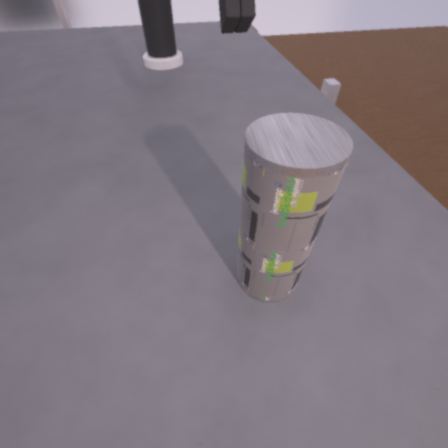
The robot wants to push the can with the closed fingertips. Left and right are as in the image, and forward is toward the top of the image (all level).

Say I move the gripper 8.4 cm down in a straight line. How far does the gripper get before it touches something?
All the way
